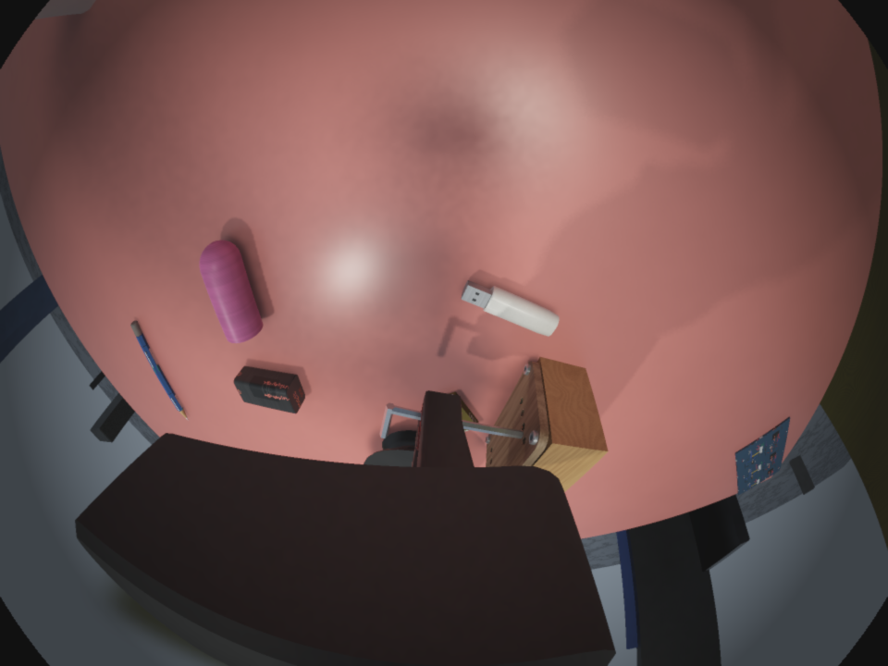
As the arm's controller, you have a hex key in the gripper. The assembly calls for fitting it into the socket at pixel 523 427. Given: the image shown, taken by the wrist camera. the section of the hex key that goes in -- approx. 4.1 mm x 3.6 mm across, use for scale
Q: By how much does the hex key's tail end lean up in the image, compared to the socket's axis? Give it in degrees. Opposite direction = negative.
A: -1
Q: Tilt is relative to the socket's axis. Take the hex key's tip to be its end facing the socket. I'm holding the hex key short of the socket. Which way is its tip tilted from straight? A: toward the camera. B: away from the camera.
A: B
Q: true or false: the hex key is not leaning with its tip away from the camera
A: false
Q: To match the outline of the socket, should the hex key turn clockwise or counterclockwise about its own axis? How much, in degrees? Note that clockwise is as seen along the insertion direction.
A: Unclear from this view: somewhere between 43 deg clockwise and 14 deg counterclockwise. I'd look again from closer, or from another side.
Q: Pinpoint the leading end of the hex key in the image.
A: [521, 434]
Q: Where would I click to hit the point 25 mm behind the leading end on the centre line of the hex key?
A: [474, 426]
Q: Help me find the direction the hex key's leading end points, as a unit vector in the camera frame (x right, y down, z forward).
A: [0.96, 0.24, 0.12]
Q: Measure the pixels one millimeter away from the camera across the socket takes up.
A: 0.7
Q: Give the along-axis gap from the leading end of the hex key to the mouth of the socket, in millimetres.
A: 0.3
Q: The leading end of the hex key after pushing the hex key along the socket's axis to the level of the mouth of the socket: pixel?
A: [522, 434]
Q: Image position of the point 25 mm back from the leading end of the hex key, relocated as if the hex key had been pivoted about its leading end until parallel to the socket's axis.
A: [474, 425]
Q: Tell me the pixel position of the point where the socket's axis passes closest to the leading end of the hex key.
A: [522, 426]
